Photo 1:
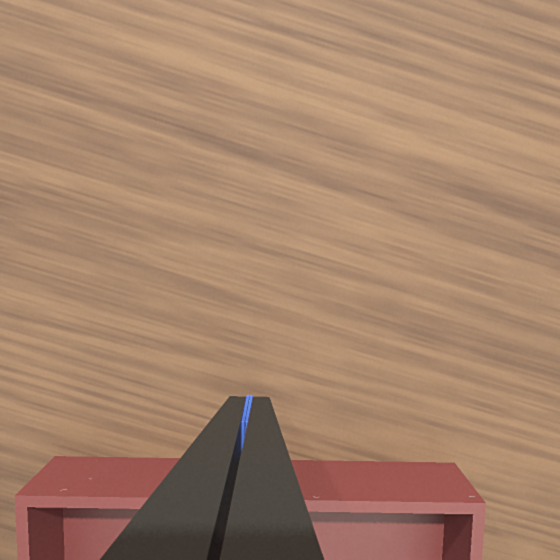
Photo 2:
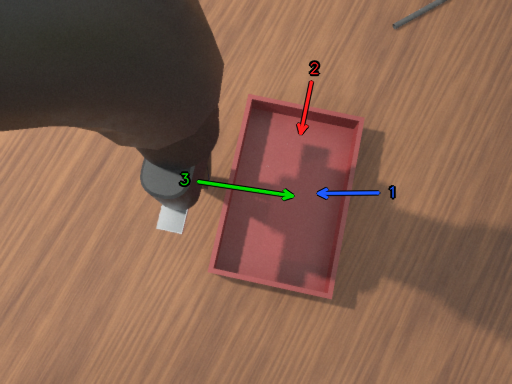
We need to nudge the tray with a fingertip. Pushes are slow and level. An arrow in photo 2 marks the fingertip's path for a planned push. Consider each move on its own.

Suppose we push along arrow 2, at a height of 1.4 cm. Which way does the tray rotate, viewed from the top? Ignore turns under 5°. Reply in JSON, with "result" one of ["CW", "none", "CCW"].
{"result": "none"}

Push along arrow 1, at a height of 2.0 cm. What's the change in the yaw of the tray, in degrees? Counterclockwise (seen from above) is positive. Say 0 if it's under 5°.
0

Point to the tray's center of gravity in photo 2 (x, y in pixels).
(287, 196)
